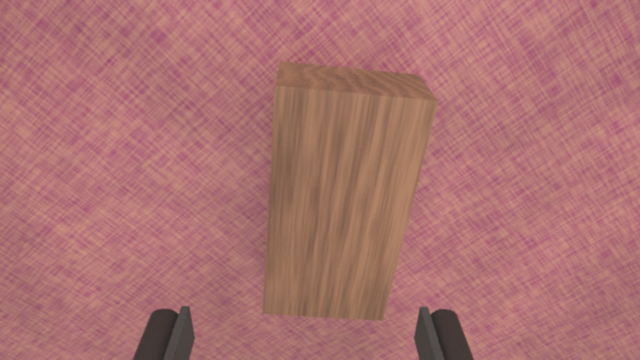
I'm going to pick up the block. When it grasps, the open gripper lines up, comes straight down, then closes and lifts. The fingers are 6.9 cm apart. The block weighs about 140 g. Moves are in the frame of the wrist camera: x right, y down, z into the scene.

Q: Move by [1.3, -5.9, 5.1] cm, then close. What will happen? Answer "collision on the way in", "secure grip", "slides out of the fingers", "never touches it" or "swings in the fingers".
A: secure grip
